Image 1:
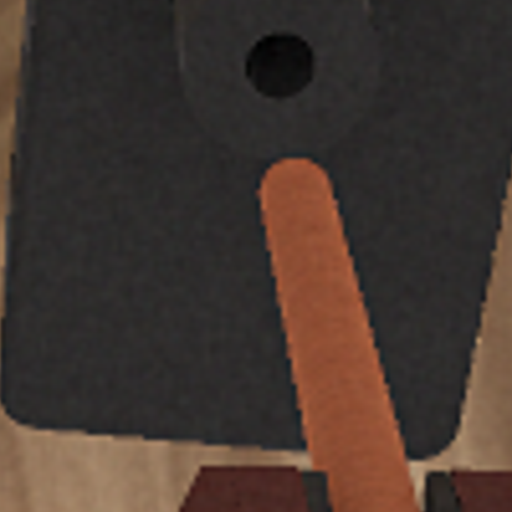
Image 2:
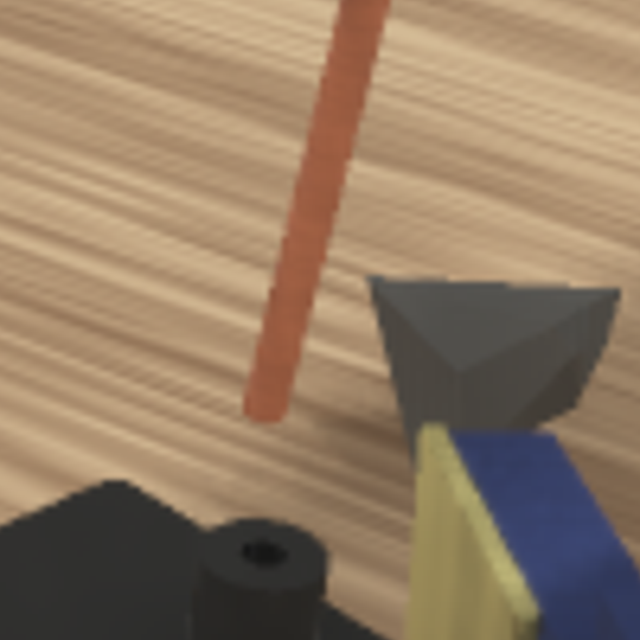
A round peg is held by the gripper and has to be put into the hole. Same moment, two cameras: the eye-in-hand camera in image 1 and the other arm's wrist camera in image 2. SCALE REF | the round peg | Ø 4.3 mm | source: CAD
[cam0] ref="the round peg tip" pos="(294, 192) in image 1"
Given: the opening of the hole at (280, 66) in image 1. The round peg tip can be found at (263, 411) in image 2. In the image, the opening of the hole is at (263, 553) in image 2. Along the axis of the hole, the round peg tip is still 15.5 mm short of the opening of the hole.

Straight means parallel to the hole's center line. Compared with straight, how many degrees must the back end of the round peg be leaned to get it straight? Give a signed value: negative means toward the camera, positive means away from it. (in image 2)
+3°

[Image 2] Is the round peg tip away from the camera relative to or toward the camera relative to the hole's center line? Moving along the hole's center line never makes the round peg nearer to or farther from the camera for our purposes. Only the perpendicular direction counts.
away

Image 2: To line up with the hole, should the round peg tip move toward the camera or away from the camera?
toward

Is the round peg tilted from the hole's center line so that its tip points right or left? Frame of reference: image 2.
left

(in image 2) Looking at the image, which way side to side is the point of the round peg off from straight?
Left
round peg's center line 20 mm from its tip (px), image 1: (320, 300)
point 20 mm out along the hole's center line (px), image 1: (303, 189)
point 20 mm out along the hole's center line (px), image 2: (286, 379)
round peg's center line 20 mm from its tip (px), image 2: (307, 234)
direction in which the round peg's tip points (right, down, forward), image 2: [-0.13, 0.78, 0.61]
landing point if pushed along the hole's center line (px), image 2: (247, 544)
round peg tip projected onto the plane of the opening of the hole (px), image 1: (278, 97)

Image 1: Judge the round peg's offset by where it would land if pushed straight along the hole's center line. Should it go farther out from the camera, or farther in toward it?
Farther in toward the camera, 2.1 mm.

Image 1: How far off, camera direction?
2.1 mm too far from the camera.

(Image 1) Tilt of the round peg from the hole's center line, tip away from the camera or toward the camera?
away

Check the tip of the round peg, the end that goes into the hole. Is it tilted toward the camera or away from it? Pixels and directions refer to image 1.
Away from it
